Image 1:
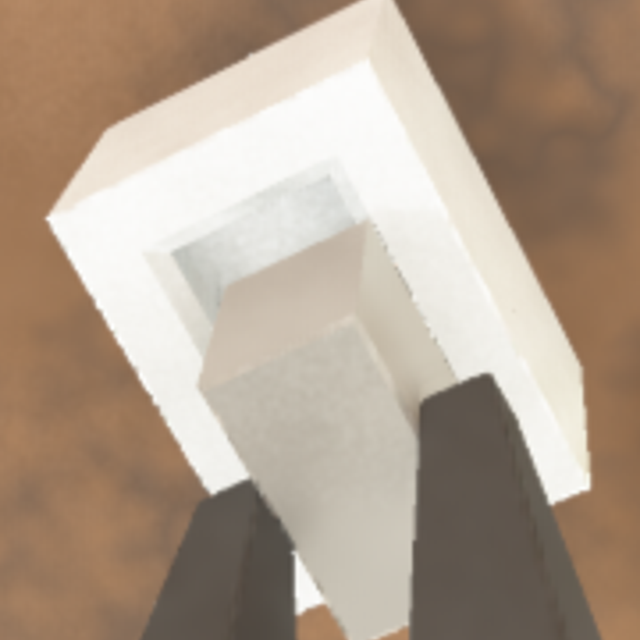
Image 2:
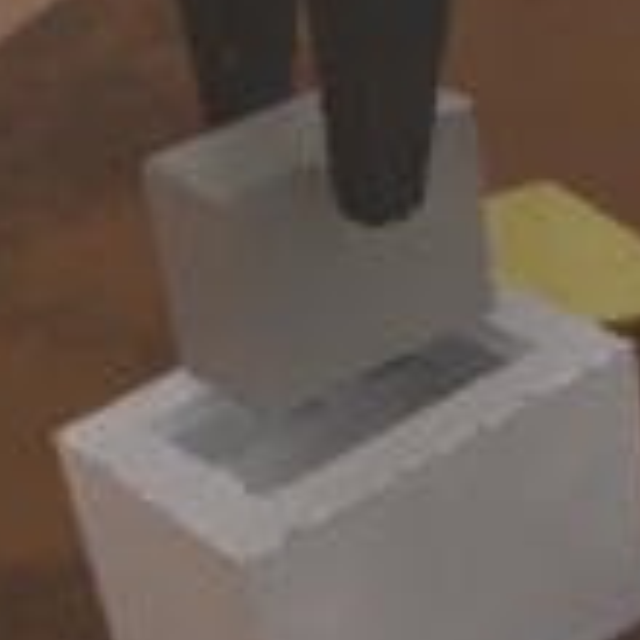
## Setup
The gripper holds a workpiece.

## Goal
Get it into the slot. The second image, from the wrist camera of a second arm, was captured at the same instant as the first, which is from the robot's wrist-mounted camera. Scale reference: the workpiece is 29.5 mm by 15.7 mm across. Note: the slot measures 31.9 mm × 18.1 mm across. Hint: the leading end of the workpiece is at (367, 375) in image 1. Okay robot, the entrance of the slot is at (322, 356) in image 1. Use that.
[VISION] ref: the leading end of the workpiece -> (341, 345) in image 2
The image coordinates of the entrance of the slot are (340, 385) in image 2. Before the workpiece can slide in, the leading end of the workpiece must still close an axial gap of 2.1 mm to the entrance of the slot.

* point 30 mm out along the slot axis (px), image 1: (293, 482)
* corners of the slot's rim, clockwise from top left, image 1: (166, 258), (328, 180), (474, 451), (317, 521)
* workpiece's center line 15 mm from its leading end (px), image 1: (359, 440)
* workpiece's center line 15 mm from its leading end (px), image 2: (320, 216)
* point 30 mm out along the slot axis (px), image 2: (289, 123)
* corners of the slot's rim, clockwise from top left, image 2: (167, 423), (409, 296), (514, 348), (264, 485)
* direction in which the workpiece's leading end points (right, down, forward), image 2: [0.05, 0.80, 0.59]
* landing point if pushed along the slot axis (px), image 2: (344, 361)
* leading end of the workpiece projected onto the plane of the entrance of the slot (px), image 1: (368, 367)
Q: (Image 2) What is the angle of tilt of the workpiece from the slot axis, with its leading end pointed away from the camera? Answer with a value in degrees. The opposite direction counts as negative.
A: -1
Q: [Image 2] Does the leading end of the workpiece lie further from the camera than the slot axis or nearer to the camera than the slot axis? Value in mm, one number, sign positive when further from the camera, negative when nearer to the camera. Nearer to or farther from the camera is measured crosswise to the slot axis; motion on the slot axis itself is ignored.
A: 5
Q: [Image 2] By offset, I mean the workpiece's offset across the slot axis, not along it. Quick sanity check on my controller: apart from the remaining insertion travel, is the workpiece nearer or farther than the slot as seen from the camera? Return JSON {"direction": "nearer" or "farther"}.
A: {"direction": "farther"}
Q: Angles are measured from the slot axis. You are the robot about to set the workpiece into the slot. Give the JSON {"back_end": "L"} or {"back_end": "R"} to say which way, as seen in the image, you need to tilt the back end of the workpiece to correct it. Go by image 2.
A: {"back_end": "L"}
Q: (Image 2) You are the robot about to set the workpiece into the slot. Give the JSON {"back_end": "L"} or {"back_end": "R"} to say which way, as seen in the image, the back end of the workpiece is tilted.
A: {"back_end": "R"}
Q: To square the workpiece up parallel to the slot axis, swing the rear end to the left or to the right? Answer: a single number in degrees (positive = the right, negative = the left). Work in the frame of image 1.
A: -1
